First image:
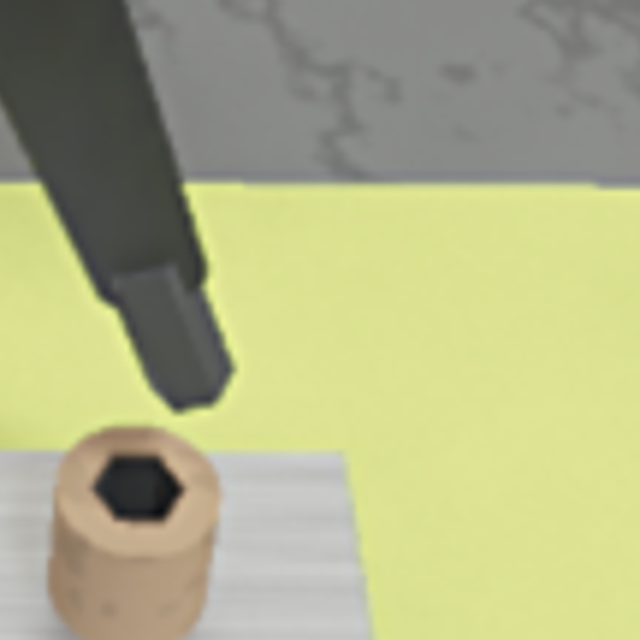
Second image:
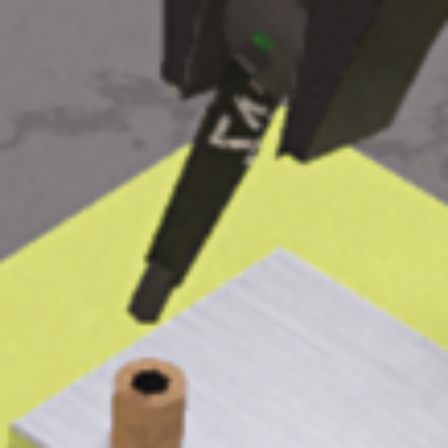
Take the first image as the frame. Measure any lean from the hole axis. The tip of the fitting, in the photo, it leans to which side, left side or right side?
right
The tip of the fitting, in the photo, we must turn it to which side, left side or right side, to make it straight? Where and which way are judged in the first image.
left
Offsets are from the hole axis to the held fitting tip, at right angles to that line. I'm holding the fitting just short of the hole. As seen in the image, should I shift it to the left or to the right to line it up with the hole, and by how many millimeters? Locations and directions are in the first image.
To the left, 2 mm
